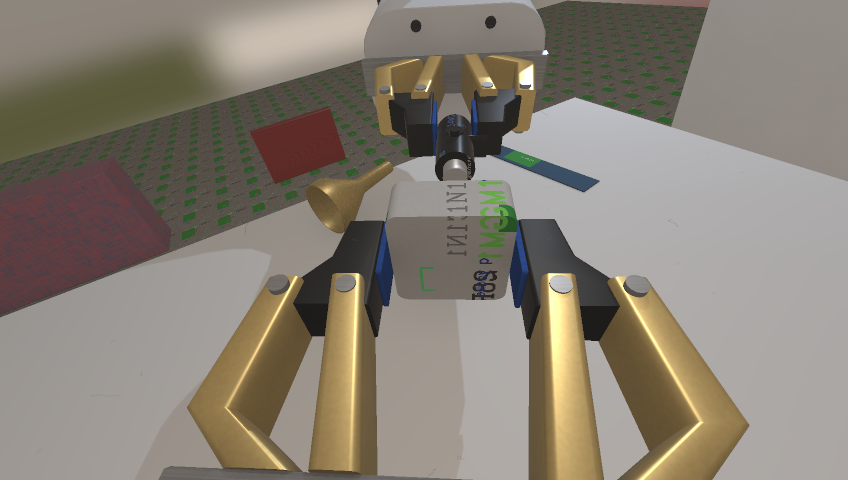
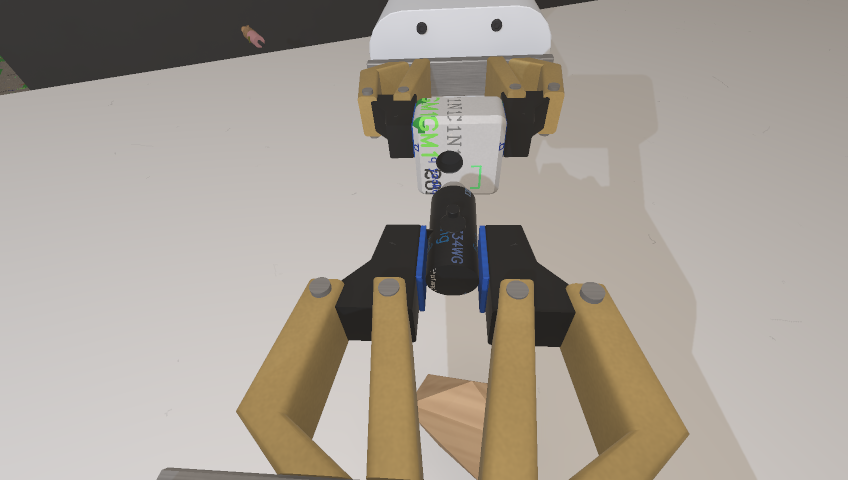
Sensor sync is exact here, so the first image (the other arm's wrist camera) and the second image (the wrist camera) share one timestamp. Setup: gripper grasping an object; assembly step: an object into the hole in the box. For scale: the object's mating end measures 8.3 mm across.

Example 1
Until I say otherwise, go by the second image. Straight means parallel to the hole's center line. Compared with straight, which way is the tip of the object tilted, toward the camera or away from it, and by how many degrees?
Toward the camera, 2.7°

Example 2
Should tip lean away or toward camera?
away

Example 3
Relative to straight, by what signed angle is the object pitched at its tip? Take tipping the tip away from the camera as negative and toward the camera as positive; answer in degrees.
+2.7°

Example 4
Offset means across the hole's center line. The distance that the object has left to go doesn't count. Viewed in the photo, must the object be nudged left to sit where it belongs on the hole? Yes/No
Yes

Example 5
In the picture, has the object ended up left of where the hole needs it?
No

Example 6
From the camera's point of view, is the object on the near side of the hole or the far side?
The near side.
